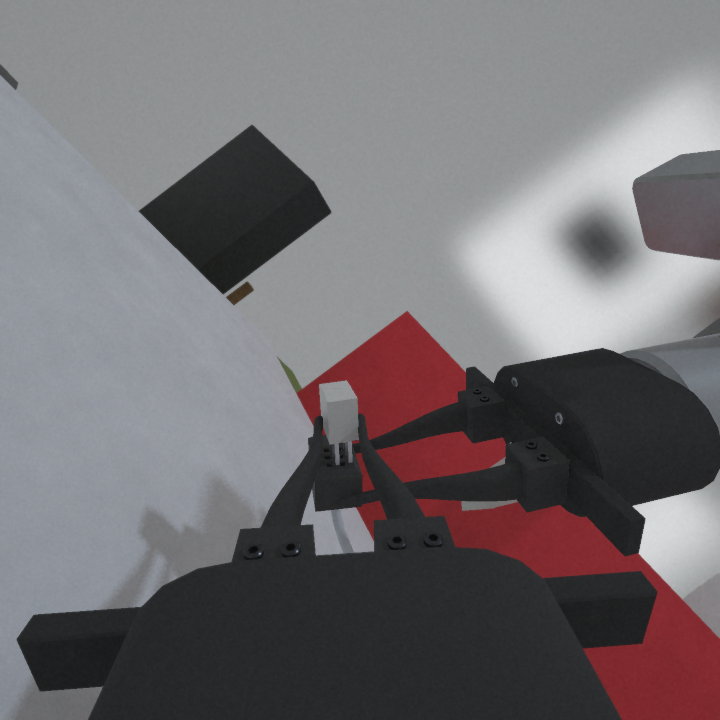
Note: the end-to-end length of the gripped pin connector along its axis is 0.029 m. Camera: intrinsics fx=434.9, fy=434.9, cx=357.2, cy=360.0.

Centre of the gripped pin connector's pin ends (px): [340, 455]
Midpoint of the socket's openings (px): [334, 456]
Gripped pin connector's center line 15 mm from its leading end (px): [339, 422]
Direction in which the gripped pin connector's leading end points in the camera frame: [0.03, 0.93, 0.36]
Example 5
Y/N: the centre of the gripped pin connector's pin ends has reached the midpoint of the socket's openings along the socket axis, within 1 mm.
Yes
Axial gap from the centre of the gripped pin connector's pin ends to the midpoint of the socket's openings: 0.5 mm
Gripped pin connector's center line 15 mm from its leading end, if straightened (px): [341, 422]
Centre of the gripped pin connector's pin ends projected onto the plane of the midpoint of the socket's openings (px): [340, 456]
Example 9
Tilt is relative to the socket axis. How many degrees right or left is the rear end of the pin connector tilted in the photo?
3° left.
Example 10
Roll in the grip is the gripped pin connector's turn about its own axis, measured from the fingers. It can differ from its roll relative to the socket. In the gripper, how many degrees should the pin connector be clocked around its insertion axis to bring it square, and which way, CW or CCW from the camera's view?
12° CW
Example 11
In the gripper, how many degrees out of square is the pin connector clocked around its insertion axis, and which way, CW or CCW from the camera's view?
12° CCW
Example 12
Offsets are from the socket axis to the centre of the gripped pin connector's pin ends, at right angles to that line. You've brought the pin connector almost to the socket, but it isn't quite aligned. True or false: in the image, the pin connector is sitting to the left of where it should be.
False
